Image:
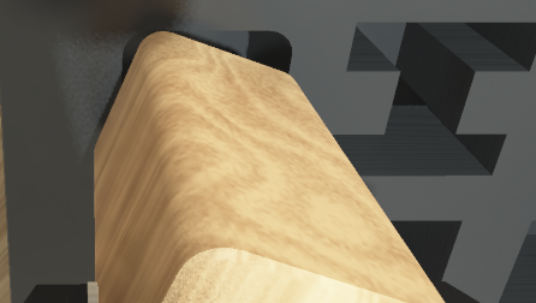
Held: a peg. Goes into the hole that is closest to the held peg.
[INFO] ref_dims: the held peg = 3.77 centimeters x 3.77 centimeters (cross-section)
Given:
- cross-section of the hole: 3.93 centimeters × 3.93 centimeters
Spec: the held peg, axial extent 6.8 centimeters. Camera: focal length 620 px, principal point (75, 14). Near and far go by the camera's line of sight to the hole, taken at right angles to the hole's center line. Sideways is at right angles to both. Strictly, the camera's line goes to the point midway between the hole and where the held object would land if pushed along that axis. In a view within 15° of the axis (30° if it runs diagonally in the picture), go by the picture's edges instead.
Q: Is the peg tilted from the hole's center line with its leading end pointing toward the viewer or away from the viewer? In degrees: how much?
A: 5 degrees away
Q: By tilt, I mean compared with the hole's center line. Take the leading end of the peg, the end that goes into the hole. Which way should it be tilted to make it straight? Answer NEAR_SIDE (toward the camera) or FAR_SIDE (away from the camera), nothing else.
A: NEAR_SIDE
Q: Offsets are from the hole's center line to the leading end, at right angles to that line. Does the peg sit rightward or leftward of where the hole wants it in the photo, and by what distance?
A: Leftward, 3 mm
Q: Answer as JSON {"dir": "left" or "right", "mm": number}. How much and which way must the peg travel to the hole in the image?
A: {"dir": "right", "mm": 3}
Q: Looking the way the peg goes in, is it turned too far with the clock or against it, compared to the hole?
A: With it
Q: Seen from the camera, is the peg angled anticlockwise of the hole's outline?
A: No
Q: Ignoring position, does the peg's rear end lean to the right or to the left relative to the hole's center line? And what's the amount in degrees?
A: 1 degree left
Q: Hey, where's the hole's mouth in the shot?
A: (202, 104)
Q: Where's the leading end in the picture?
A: (192, 120)
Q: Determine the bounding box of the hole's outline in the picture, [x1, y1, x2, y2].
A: [117, 30, 296, 170]
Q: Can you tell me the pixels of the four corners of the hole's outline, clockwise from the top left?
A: (123, 30), (296, 30), (272, 169), (117, 170)
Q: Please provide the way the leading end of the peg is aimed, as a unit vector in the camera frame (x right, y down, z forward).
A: [0.02, -0.35, 0.93]
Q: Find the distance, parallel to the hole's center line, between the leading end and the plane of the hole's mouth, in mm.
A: 7 mm
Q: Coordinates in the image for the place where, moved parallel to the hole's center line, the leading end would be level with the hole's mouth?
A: (187, 104)
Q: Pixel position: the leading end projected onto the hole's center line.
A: (207, 120)
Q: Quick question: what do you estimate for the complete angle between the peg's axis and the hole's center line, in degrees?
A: 5
